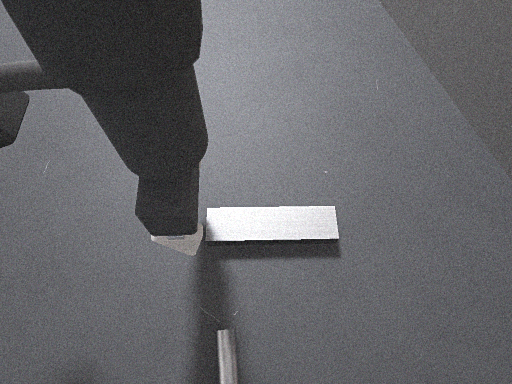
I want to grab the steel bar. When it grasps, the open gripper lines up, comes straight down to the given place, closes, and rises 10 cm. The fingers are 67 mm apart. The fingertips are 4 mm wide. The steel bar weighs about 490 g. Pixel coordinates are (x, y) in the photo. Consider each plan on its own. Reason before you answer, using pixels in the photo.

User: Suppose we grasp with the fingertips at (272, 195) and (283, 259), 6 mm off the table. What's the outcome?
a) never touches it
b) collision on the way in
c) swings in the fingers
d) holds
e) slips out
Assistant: Way in: clear.
The fingers overlap it by 9 mm from their tips.
Width at the pads: 33 mm
Once gripped, the pads press on it about 5° from head-on.
Weight: about 490 g
Center of mass: (271, 225), 6 mm horizontally from the middle of where it's gripped
The pads can hold that.
Answer: d

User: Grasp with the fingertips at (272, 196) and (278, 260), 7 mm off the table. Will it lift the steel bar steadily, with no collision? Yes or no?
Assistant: Way in: clear.
The fingers overlap it by 7 mm from their tips.
Width at the pads: 33 mm
Once gripped, the pads press on it head-on.
Weight: about 490 g
Center of mass: (271, 225), 4 mm horizontally from the middle of where it's gripped
The pads can hold that.
Answer: Yes
